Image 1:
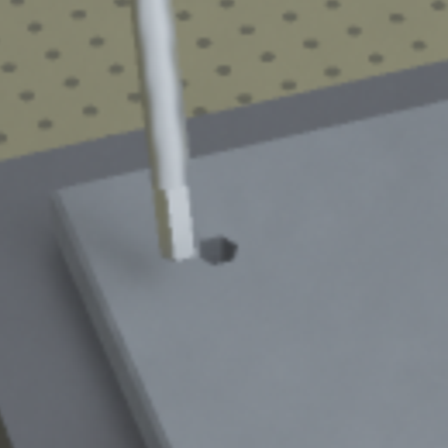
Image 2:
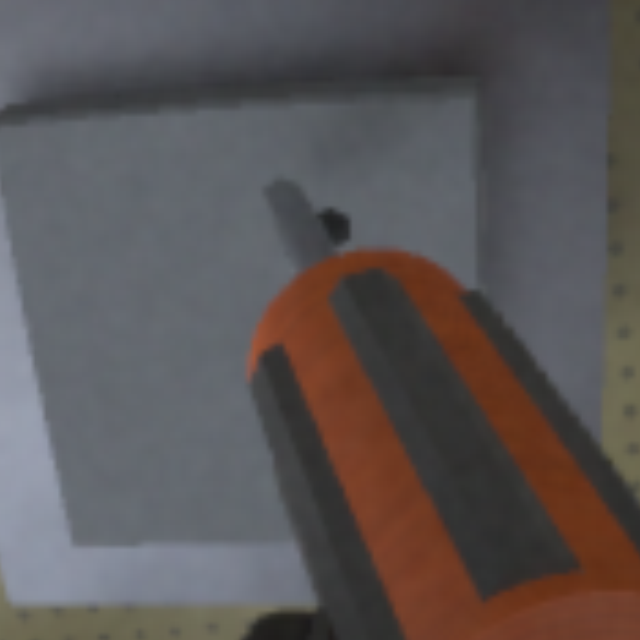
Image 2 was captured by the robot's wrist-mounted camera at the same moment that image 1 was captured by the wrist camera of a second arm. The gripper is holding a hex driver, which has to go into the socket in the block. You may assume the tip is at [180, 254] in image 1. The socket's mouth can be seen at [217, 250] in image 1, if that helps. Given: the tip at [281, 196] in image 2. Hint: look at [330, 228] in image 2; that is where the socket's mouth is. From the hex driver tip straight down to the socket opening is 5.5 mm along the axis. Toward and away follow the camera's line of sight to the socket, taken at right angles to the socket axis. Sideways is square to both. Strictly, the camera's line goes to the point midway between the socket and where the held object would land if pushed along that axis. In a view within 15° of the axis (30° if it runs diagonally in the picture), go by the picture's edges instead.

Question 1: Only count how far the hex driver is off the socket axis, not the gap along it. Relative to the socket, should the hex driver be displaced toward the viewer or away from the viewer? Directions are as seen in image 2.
Away from the viewer

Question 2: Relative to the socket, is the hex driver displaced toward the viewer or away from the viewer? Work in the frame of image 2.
Toward the viewer
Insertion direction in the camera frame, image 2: [0.02, -0.61, 0.79]

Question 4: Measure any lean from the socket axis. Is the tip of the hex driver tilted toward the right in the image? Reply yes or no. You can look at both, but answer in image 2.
no

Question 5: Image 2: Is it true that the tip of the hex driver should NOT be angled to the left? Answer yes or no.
yes
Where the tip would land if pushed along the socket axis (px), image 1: [180, 285]

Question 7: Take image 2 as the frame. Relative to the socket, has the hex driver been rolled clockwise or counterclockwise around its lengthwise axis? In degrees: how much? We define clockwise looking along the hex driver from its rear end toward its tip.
Hard to tell from this view: probably between 25° clockwise and 5° counterclockwise. A closer look or another angle would help.
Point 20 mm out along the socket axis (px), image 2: [309, 295]

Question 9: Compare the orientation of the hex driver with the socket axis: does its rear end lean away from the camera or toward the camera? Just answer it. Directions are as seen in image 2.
Toward

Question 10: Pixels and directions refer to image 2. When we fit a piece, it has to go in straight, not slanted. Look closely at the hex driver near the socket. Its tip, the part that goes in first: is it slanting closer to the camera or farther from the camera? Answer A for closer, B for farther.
B
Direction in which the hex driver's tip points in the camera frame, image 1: [0.12, 0.86, 0.50]
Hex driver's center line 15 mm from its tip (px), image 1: [167, 143]
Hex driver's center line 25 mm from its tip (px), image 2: [322, 274]
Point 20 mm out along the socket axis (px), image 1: [217, 129]
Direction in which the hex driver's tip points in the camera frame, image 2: [-0.29, -0.58, 0.76]
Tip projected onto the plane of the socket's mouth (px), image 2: [288, 181]
